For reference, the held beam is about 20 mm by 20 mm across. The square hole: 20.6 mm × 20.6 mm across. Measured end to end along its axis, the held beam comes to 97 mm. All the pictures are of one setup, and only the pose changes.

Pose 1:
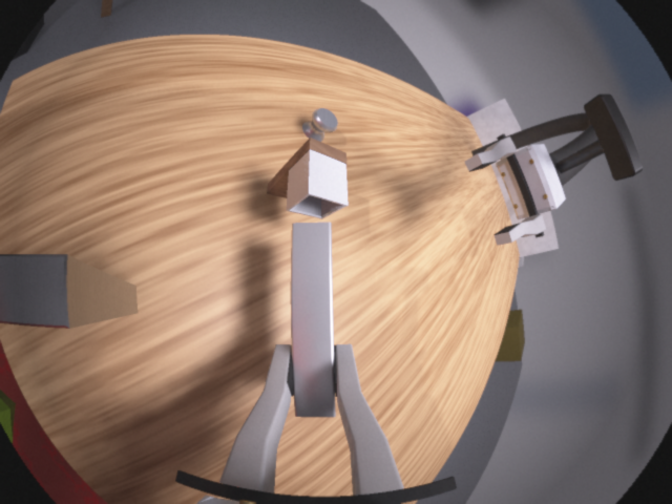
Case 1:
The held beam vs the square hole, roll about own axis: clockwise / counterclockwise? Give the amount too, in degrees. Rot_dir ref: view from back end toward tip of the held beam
Counterclockwise, 36 degrees

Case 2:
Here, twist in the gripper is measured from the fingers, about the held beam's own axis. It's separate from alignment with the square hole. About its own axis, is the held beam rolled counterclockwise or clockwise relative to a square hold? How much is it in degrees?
0 degrees

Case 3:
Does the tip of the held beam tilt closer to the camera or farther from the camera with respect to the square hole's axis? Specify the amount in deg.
0 degrees

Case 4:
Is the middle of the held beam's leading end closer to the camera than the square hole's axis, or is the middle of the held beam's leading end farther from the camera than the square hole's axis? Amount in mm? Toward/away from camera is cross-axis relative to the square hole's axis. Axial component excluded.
Farther, 0.6 mm
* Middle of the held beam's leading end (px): (312, 229)
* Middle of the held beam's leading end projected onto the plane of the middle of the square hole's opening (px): (312, 208)

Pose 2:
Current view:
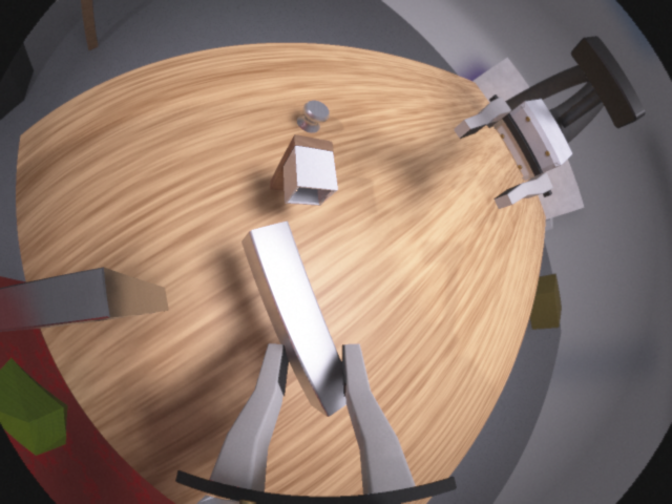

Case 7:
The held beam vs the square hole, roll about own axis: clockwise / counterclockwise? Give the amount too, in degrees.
Clockwise, 5 degrees

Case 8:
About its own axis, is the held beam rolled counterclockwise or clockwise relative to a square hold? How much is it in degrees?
Clockwise, 34 degrees

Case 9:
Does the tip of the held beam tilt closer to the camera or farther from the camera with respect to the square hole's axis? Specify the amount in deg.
Closer, 7 degrees

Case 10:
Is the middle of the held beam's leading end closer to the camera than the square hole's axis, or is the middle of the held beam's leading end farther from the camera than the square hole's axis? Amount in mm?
Closer, 20.3 mm
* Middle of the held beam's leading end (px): (263, 231)
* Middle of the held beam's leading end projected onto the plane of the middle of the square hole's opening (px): (262, 184)

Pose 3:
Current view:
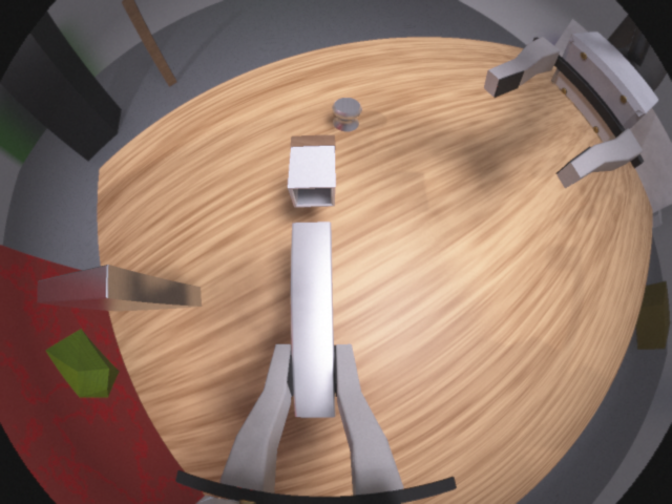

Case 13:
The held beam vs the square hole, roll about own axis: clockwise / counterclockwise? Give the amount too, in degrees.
0 degrees

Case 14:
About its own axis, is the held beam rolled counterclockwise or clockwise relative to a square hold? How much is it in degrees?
0 degrees

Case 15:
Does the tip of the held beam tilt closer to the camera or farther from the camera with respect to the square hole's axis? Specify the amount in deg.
0 degrees

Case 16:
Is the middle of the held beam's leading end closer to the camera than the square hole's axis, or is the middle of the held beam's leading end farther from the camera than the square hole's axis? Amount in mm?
0.0 mm
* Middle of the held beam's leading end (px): (312, 229)
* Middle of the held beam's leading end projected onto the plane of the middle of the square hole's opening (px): (313, 197)

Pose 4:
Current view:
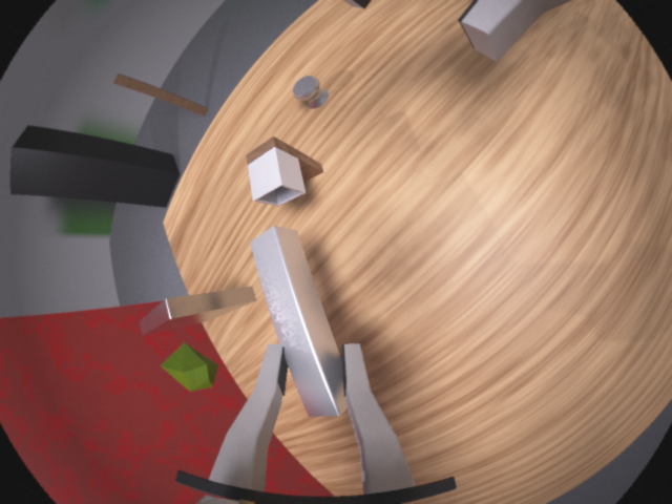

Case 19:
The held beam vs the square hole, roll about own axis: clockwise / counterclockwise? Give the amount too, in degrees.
0 degrees

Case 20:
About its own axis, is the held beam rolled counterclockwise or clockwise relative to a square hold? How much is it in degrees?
Counterclockwise, 31 degrees

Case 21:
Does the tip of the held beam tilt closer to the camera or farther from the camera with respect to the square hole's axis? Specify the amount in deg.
Farther, 8 degrees

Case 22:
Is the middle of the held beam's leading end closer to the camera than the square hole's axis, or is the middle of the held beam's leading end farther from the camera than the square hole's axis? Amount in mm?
Closer, 15.8 mm
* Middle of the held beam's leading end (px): (273, 236)
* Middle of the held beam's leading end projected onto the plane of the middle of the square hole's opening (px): (265, 188)

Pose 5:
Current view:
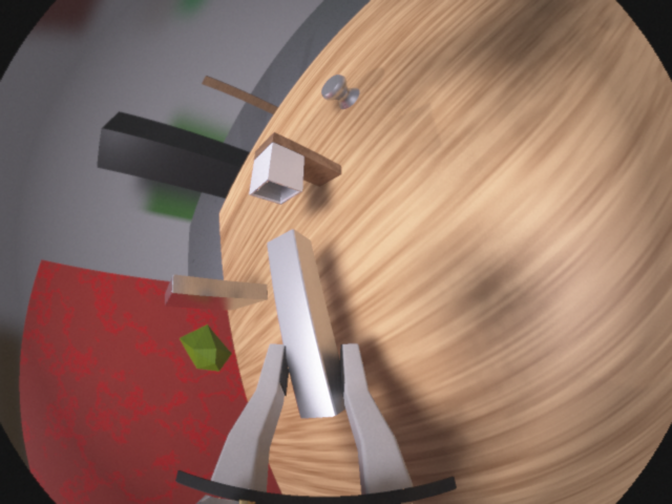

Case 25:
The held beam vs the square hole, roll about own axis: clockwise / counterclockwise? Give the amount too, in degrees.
Clockwise, 21 degrees

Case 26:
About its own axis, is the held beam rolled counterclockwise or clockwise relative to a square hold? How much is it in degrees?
Counterclockwise, 27 degrees

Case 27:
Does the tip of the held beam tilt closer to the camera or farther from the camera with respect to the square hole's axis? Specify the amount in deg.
Farther, 15 degrees

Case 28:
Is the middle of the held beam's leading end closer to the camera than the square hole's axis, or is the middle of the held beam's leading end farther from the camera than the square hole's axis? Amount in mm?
Farther, 2.2 mm
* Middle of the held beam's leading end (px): (289, 242)
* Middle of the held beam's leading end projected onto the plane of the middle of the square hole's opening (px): (291, 195)

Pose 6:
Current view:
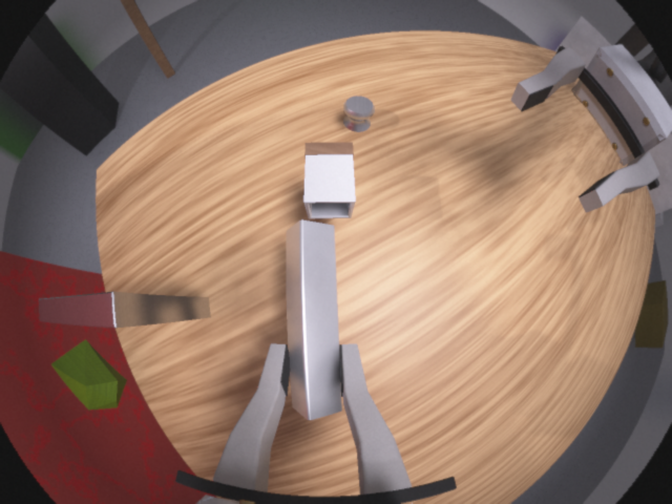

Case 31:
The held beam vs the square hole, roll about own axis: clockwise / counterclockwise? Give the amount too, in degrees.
Clockwise, 32 degrees

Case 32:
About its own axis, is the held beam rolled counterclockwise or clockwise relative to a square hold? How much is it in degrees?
Clockwise, 32 degrees

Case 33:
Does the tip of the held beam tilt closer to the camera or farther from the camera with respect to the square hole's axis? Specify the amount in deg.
Farther, 2 degrees

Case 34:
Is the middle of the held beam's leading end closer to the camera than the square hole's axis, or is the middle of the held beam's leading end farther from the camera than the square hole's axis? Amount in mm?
Farther, 3.3 mm
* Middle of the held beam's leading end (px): (309, 228)
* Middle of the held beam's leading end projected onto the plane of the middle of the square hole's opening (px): (309, 213)

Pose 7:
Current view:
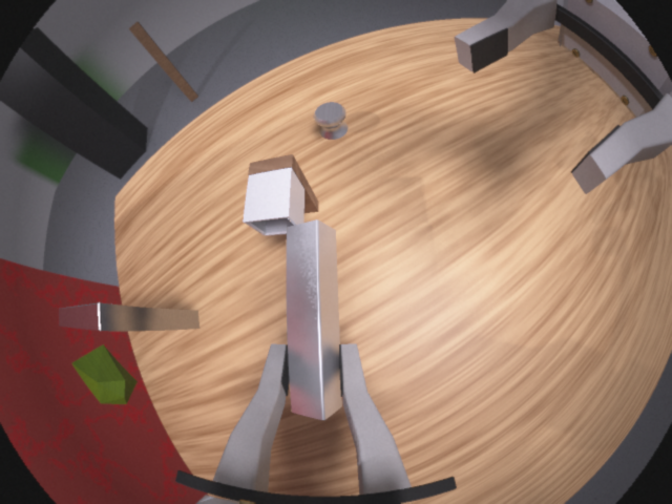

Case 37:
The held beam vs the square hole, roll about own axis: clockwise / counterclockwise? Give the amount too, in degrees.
Counterclockwise, 19 degrees

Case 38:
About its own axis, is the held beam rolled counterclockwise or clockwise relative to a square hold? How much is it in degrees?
Counterclockwise, 29 degrees

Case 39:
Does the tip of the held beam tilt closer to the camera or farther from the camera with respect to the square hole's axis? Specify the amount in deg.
0 degrees

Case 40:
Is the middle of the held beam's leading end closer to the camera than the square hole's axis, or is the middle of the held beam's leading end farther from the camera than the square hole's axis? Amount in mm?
Farther, 0.7 mm
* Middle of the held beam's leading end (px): (311, 229)
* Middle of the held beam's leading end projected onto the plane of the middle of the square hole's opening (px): (311, 228)
